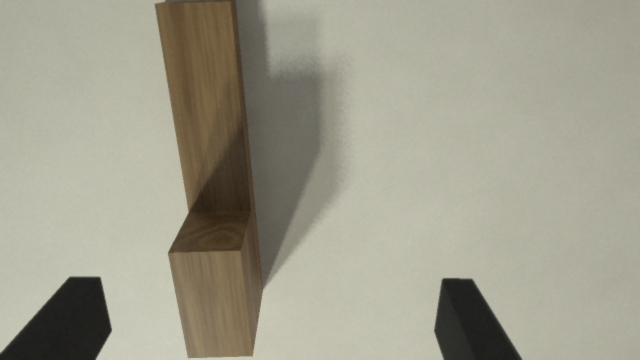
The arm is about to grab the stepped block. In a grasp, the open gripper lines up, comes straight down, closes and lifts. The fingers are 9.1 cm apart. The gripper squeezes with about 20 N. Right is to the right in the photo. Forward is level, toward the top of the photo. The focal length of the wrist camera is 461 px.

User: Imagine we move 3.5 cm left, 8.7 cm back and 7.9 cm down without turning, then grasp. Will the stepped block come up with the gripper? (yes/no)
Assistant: no

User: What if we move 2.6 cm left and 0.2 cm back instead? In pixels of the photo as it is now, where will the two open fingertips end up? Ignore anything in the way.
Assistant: (11, 311) and (342, 312)

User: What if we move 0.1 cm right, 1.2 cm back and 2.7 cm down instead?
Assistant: (149, 280) and (417, 281)
